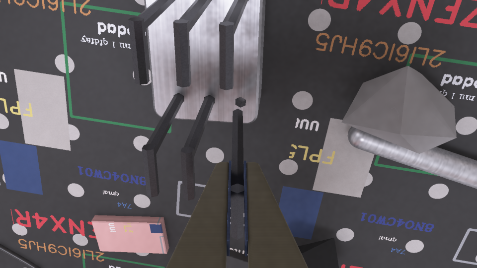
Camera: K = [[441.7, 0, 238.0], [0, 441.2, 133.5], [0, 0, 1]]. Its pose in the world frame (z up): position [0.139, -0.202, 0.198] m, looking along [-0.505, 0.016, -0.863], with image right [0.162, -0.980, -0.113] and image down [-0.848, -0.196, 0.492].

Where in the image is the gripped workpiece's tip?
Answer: [237, 113]
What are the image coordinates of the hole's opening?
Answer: [240, 102]
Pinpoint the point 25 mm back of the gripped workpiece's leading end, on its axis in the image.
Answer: [237, 147]
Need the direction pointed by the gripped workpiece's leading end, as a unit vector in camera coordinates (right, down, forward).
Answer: [0.00, -0.54, 0.84]
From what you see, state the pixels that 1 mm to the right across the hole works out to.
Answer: 2.3
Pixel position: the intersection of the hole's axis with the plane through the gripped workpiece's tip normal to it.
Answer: [237, 113]
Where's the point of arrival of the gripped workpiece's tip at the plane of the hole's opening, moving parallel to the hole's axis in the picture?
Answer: [240, 102]
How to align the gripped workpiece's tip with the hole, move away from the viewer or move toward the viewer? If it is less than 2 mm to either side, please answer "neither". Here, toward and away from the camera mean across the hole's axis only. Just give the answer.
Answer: neither
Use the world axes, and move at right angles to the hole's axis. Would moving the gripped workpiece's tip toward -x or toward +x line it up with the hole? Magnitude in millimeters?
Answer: 0 mm
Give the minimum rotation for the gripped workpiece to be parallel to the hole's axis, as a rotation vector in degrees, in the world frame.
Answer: [-7, 2, 0]
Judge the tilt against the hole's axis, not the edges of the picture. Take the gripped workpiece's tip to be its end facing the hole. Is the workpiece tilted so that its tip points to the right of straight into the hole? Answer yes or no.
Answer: no
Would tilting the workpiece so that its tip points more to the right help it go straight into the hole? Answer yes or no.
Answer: yes
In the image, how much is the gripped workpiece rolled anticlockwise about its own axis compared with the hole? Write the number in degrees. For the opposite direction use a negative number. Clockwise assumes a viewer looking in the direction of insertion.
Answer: 0.6
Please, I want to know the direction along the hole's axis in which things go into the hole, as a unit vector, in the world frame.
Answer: [0.00, 0.00, -1.00]
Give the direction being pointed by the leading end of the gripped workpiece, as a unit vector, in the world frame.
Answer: [0.03, 0.12, -0.99]
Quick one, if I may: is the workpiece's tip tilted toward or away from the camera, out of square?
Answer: Toward
